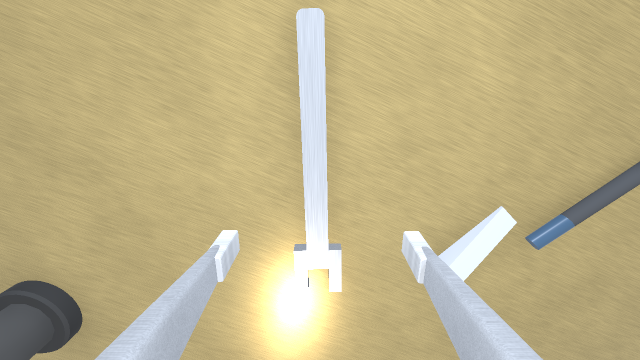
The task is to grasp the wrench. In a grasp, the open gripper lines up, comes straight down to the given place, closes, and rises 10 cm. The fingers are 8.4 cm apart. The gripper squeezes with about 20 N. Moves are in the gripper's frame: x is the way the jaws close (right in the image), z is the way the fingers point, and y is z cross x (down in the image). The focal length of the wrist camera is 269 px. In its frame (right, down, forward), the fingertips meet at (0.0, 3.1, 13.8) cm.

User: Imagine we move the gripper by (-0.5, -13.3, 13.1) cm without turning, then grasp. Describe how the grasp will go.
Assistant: It swings in the fingers, since they grip too far from its center of mass.
